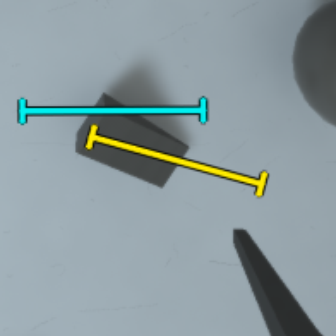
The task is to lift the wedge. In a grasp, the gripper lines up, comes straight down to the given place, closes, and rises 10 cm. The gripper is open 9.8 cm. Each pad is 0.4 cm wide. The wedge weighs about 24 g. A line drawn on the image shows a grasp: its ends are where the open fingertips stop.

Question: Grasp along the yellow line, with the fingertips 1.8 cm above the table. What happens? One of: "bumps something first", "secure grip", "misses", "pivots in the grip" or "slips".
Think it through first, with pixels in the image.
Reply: Open fingertips: [91, 136] and [261, 184]
Way in: a finger hits the wedge at [88, 138].
Answer: bumps something first
